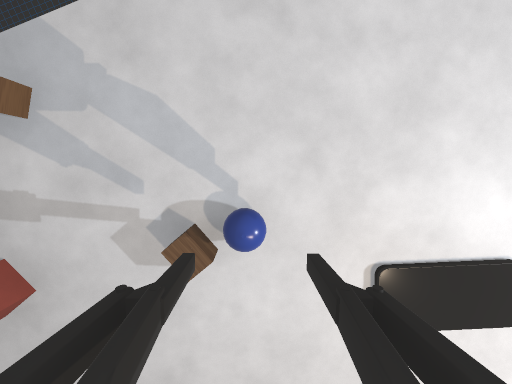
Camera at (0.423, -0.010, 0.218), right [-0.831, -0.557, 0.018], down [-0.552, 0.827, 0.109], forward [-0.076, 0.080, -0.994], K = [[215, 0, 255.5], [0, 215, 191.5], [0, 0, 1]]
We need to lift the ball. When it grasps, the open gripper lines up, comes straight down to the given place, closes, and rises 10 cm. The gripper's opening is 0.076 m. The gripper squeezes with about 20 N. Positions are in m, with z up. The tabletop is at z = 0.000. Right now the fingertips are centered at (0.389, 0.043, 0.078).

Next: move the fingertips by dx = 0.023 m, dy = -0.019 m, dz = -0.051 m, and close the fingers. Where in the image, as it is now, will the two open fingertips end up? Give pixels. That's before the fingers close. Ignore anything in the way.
(199, 206) and (284, 207)

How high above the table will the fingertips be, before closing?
0.027 m

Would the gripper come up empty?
Yes.
